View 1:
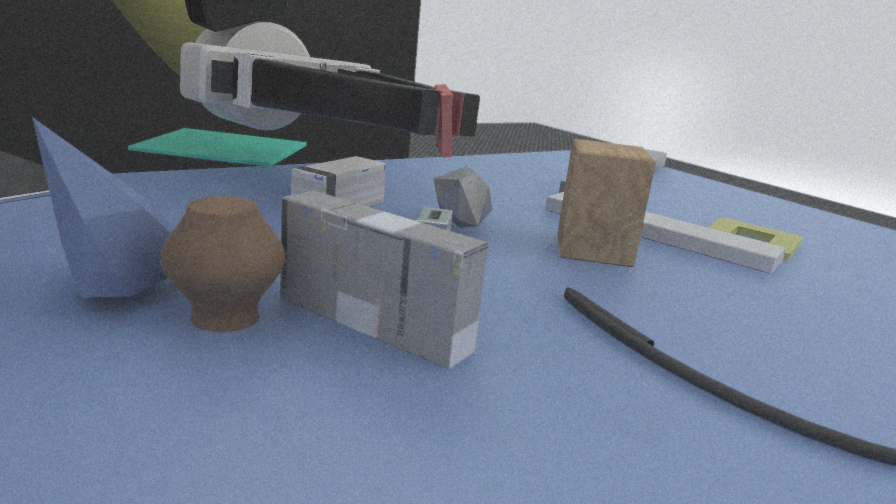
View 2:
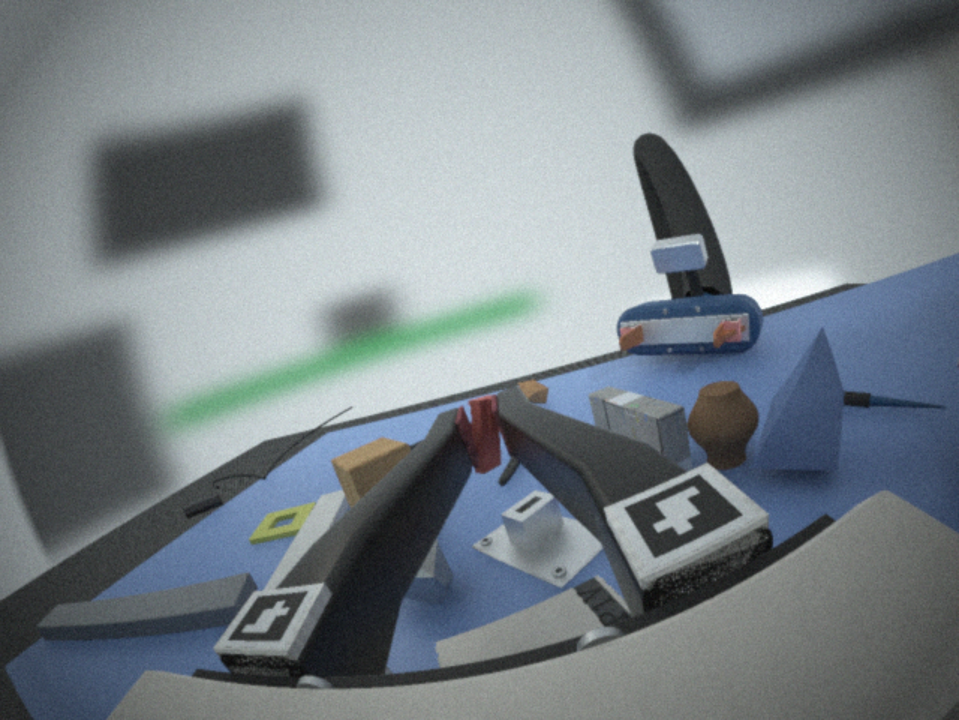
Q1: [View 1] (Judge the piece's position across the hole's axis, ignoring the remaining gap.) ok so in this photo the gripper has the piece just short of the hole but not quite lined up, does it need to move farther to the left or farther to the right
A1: farther to the left

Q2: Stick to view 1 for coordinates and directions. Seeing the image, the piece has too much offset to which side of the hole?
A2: The right

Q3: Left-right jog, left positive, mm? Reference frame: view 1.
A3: 1.2 mm

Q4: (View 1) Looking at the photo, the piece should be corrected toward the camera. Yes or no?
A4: Yes

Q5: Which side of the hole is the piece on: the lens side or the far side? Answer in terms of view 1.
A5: the far side

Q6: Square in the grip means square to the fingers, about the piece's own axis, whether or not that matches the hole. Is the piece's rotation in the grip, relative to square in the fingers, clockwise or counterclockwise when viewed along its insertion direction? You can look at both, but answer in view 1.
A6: Clockwise

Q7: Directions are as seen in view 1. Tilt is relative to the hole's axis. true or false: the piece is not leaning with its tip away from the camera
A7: false

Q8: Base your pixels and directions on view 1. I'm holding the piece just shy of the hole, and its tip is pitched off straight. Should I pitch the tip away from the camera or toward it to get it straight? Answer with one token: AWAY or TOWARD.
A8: TOWARD

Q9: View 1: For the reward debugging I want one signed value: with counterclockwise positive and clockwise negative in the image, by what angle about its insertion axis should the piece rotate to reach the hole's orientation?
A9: -20°

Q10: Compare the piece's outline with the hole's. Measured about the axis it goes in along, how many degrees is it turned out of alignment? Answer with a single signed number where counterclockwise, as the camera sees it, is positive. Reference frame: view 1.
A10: +20 degrees

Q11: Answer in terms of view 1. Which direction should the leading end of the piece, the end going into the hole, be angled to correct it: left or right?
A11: left
